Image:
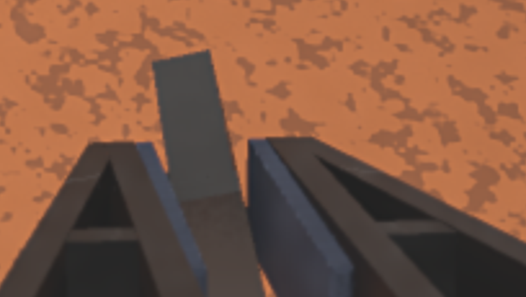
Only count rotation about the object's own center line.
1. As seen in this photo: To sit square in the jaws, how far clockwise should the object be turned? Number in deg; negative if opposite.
+14

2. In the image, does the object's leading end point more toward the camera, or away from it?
away
